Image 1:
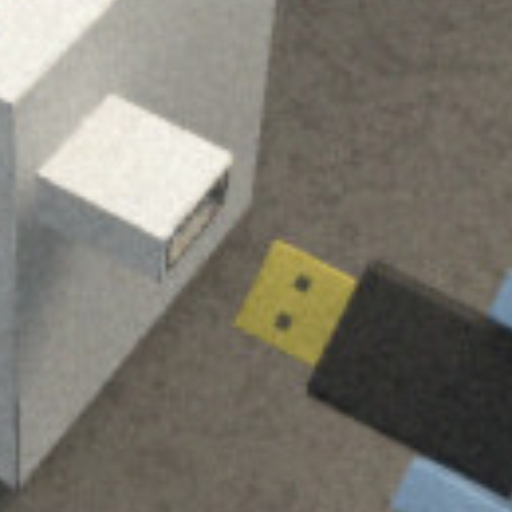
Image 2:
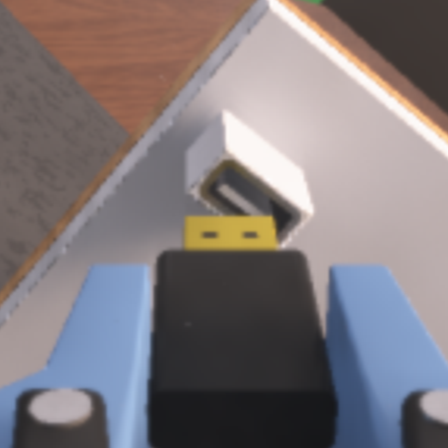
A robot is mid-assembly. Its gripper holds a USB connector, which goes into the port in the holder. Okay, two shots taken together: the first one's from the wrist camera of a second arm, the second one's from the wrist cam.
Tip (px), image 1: (256, 282)
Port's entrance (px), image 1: (197, 220)
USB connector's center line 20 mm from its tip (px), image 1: (397, 355)
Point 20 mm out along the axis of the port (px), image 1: (333, 291)
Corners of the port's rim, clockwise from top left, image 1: (224, 175), (221, 202), (169, 265), (171, 239)
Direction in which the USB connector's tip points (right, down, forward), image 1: [-0.85, -0.45, 0.29]
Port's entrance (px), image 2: (250, 203)
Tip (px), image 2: (228, 230)
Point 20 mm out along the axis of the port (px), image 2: (257, 262)
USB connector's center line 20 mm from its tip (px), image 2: (233, 309)
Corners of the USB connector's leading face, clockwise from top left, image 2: (184, 215), (273, 215), (271, 244), (184, 244)
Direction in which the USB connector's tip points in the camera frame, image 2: [-0.01, -0.44, 0.90]
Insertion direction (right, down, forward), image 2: [0.00, -0.37, 0.93]
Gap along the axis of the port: 11 mm
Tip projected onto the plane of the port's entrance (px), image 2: (226, 200)
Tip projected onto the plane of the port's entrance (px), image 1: (183, 244)

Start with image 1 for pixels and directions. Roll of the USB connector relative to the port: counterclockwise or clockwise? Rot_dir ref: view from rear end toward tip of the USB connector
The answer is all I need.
Counterclockwise

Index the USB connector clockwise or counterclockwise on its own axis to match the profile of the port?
Clockwise

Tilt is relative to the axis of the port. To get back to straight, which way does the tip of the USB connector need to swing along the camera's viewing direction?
Away from the camera

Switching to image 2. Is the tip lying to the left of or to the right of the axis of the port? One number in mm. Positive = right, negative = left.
-3
